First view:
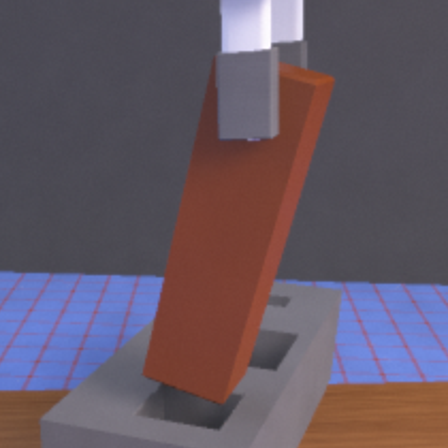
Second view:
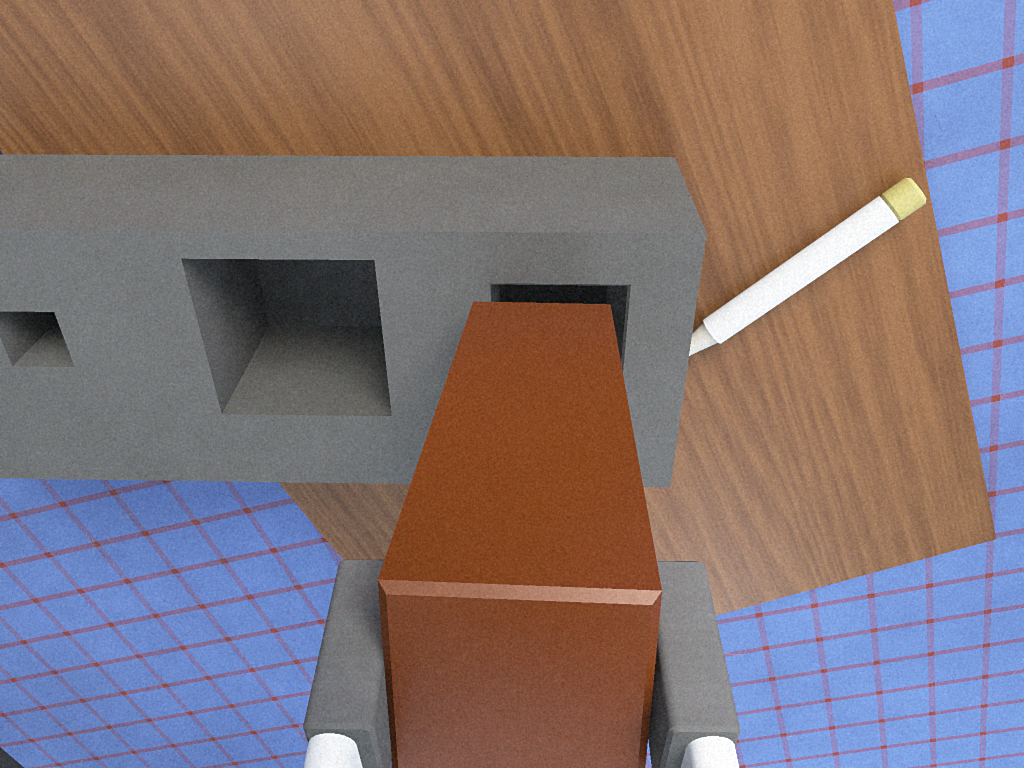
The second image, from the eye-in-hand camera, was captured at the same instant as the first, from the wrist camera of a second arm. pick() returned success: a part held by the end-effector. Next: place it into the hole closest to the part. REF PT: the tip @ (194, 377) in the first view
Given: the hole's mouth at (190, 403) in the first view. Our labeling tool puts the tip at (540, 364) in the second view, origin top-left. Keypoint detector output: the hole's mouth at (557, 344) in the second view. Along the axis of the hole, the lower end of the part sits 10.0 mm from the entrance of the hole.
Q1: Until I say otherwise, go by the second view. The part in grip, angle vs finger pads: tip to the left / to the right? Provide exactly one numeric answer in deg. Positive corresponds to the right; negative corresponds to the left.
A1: 2.6
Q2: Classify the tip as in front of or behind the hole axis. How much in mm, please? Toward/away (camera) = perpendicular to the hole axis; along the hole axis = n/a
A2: 0.3 mm in front
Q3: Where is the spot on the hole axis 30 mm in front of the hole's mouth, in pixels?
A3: (559, 411)
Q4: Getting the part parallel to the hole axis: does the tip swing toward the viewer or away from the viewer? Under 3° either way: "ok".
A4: toward
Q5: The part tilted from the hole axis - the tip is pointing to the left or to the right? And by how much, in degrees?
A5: 1.4° right
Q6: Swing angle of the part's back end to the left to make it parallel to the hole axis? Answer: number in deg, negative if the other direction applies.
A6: -1.4
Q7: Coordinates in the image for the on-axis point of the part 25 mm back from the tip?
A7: (537, 405)
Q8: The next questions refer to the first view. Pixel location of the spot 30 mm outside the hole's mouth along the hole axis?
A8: (192, 333)
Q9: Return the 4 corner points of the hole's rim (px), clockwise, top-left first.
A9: (164, 381), (243, 393), (218, 429), (134, 414)
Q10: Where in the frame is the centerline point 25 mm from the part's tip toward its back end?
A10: (210, 319)
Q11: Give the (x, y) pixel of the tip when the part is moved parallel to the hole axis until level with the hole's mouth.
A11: (193, 399)
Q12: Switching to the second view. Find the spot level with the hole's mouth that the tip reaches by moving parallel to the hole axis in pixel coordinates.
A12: (540, 344)
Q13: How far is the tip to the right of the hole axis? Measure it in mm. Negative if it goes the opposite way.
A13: -4.5
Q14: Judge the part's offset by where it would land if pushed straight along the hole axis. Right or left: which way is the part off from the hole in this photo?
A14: It's off to the left.
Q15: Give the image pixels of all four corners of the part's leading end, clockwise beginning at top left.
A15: (478, 304), (605, 307), (599, 421), (479, 418)
